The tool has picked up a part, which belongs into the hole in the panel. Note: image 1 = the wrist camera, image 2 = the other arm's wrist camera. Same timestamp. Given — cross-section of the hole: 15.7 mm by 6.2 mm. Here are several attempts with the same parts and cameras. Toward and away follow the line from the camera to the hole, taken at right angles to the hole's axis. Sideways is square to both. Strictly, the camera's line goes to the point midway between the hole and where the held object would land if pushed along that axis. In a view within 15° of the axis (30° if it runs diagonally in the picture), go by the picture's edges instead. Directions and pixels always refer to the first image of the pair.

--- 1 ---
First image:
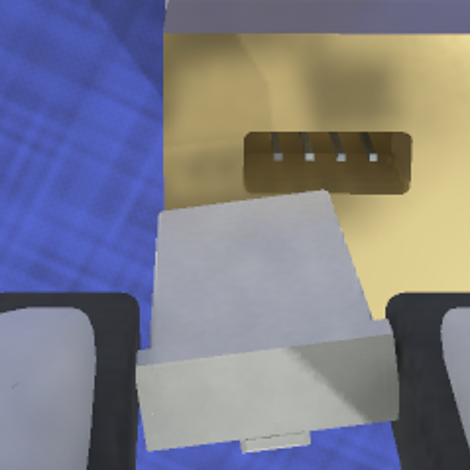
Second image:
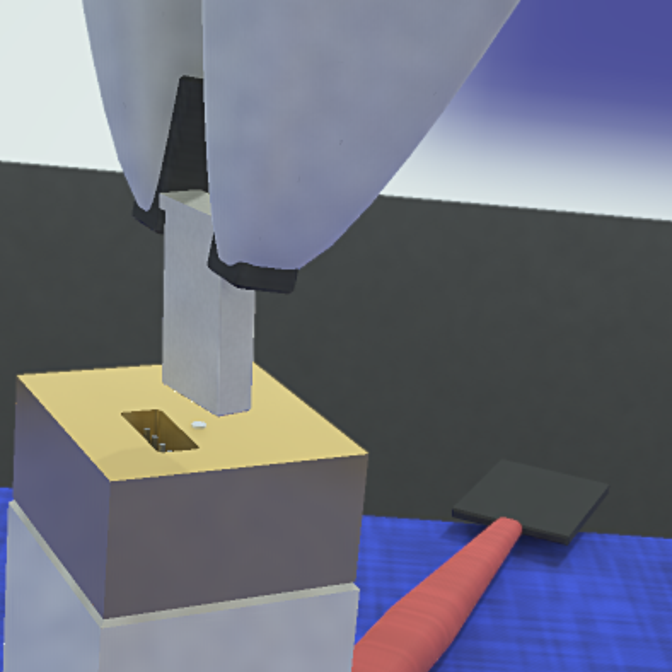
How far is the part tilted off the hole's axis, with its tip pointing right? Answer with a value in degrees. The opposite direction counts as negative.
-1
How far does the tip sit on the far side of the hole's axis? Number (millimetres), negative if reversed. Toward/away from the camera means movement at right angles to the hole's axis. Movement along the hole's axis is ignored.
1.7
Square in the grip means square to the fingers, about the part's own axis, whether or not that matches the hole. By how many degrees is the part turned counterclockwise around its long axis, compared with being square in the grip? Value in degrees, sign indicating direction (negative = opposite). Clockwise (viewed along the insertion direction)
8
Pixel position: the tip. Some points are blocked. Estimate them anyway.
(246, 228)
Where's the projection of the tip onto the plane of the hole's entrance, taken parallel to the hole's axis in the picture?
(243, 195)
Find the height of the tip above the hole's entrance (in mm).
7.4

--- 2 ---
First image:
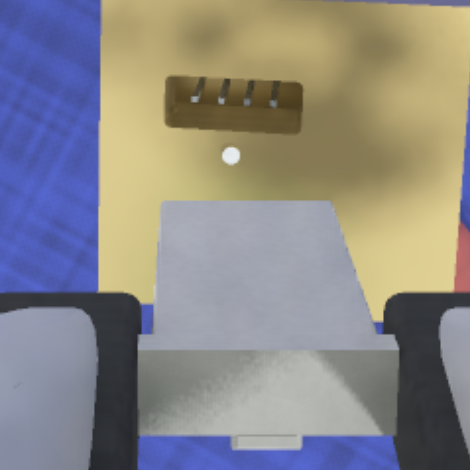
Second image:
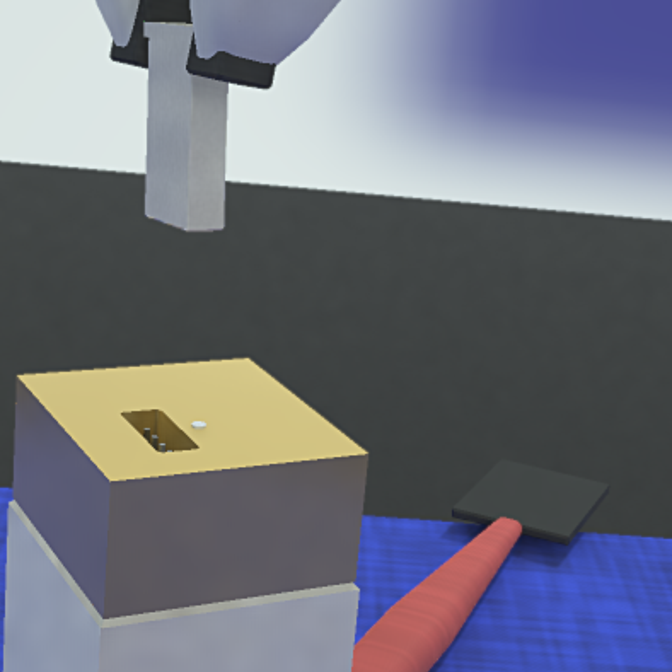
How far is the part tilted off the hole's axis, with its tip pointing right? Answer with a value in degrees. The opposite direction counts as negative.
-7
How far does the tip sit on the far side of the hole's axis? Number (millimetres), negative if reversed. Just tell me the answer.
2.5
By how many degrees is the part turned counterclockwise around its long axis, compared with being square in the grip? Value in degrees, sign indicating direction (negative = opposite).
0
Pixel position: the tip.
(246, 228)
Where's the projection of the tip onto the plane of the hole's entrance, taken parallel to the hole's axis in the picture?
(261, 132)
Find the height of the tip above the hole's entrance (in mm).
28.7

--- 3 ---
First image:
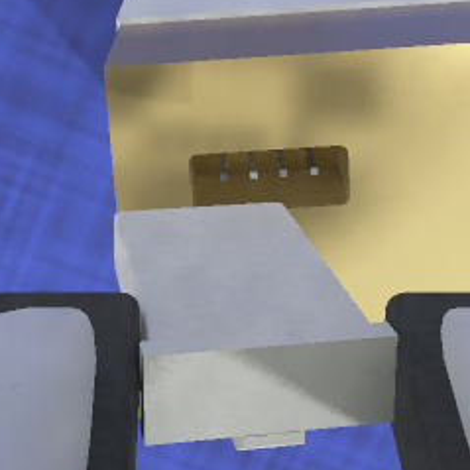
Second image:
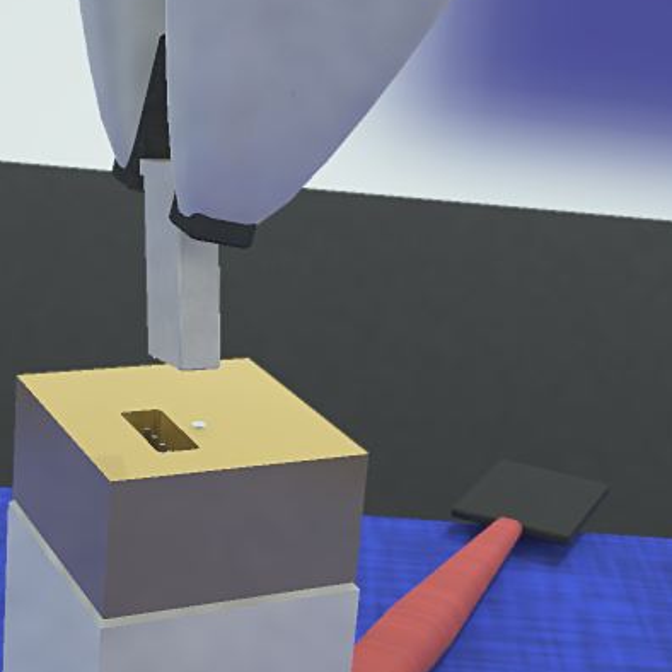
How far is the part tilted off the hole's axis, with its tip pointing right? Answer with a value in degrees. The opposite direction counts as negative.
-11
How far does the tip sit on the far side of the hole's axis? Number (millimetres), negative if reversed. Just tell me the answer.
0.1
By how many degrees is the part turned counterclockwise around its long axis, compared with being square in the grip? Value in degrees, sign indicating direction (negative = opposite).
0
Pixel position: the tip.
(199, 235)
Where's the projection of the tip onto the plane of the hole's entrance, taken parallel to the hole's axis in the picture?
(200, 185)
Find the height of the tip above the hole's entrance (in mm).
12.4

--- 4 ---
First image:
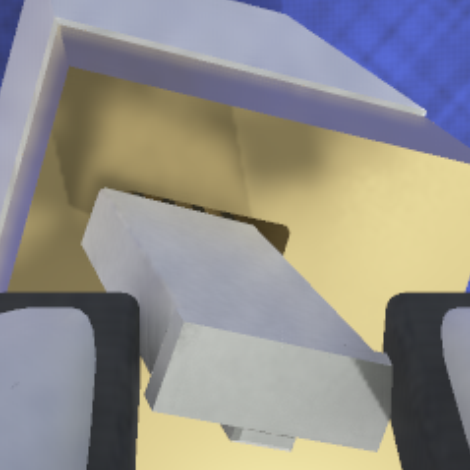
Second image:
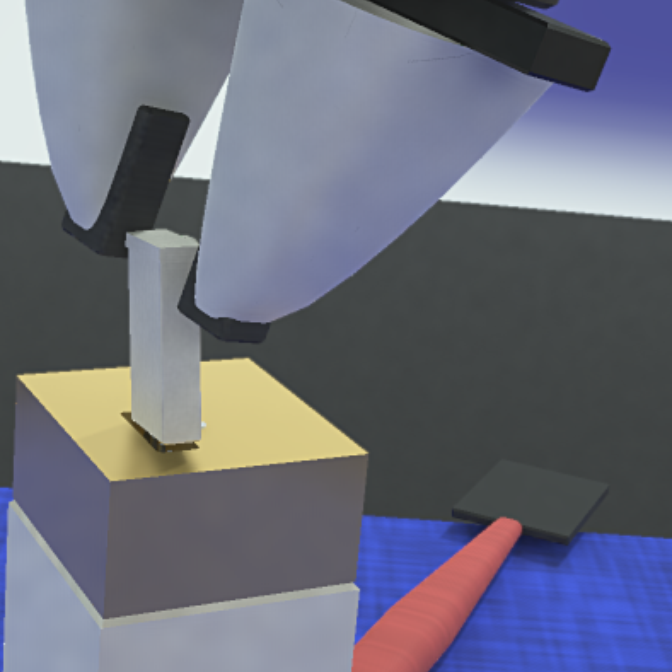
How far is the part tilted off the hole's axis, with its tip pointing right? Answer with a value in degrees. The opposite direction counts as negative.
-7
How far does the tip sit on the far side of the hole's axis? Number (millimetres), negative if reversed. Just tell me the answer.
-2.1
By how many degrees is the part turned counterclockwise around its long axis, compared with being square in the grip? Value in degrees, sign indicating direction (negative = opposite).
-20
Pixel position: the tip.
(169, 235)
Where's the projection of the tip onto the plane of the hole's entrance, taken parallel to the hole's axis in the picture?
(167, 230)
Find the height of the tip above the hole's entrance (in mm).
1.2

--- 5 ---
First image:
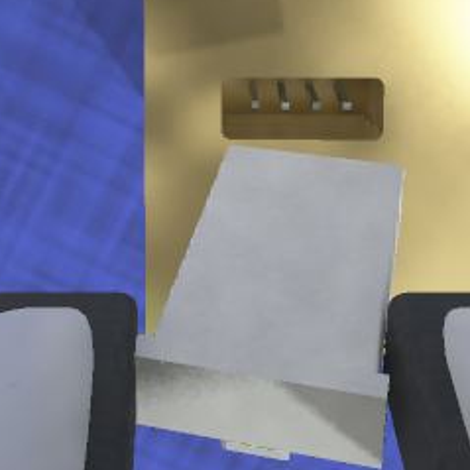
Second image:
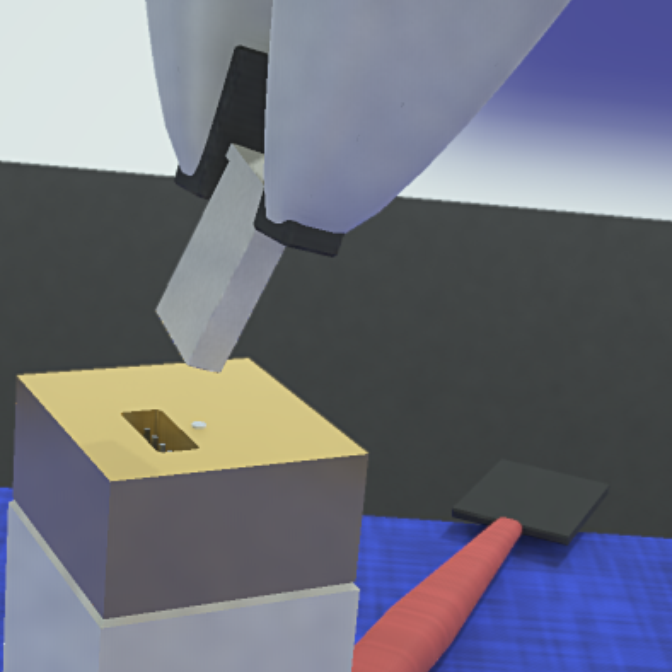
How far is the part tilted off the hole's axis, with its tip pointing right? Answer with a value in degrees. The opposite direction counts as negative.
13
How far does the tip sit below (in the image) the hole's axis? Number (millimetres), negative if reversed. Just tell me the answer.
3.3
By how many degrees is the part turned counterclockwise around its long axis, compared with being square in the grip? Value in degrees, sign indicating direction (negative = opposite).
1
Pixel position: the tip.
(313, 180)
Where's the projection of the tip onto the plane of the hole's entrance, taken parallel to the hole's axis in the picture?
(302, 141)
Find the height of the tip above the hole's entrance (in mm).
12.7
